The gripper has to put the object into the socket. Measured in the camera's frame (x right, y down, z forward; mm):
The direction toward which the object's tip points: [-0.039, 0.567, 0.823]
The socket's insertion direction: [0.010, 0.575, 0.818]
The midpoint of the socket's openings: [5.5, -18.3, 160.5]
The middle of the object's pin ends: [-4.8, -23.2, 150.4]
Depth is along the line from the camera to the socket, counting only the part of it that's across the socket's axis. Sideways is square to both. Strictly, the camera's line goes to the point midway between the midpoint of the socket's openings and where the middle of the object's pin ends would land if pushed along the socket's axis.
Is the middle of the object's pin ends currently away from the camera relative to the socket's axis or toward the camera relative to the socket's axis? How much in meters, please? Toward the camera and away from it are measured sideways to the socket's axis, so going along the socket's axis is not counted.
Toward, 0.0017 m
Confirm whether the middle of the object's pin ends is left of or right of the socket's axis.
Left
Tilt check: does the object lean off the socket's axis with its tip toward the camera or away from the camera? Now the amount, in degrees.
Away, 1°
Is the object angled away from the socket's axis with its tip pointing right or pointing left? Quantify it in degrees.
Left, 3°
